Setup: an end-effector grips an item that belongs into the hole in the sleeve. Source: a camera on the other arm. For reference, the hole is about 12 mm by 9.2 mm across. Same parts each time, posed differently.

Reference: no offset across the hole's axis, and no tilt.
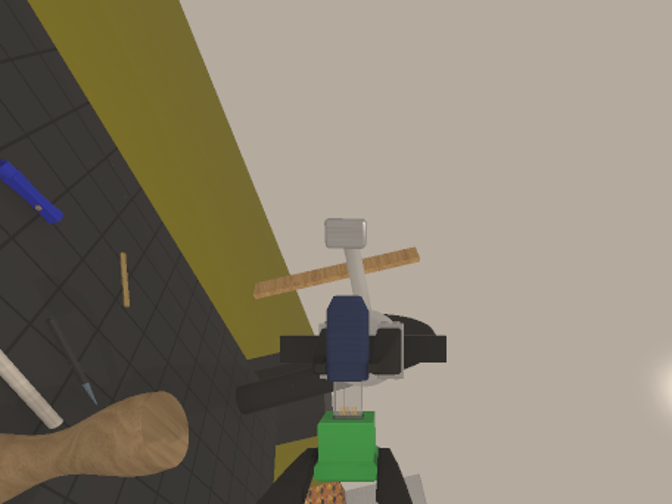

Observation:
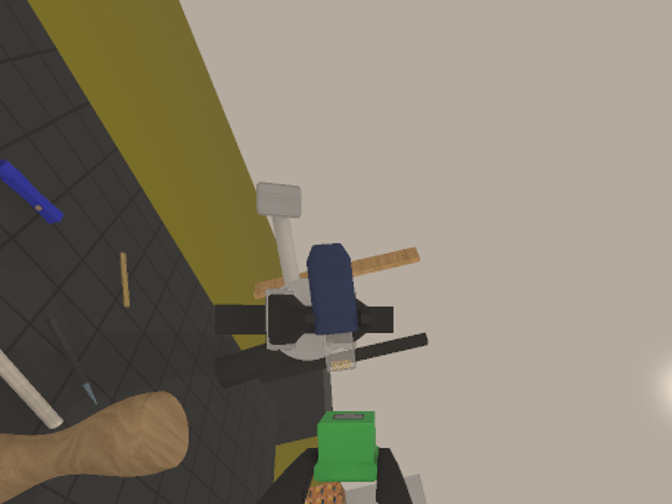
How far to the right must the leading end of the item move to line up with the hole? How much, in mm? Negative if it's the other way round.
2.8
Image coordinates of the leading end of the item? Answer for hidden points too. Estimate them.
(341, 369)
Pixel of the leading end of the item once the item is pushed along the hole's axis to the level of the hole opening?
(341, 420)
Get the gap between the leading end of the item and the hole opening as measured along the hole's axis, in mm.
21.1
